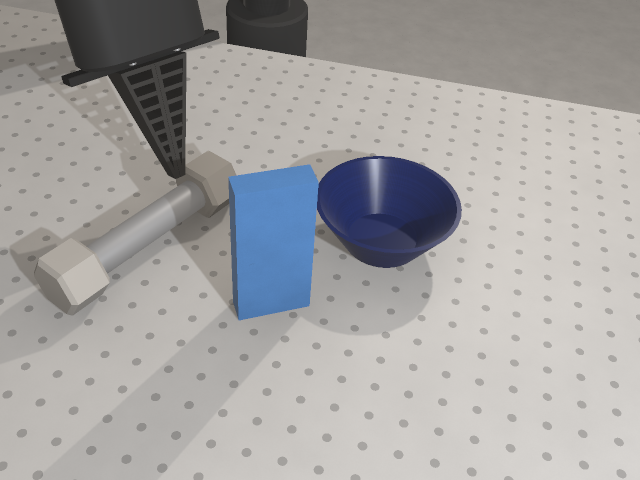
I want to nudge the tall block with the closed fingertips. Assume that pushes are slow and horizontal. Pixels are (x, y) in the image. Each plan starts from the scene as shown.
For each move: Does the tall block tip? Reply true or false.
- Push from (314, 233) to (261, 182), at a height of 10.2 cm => true
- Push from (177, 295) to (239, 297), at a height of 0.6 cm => false
